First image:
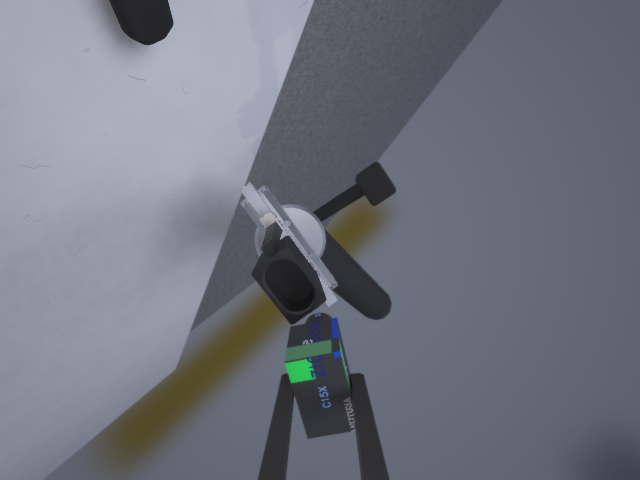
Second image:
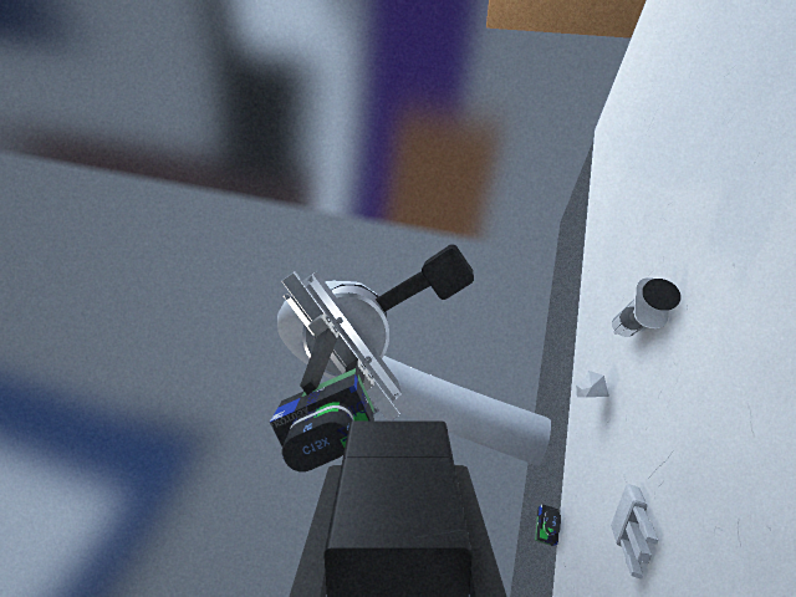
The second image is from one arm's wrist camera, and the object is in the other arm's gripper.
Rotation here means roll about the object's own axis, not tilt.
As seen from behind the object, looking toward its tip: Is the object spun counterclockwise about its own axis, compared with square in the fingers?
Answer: yes

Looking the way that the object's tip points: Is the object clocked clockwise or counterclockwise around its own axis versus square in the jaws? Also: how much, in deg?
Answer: counterclockwise, 12 degrees

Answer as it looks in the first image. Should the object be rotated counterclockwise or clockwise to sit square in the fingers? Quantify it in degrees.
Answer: clockwise, 12 degrees

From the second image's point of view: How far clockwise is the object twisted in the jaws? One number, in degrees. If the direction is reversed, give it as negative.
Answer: 12
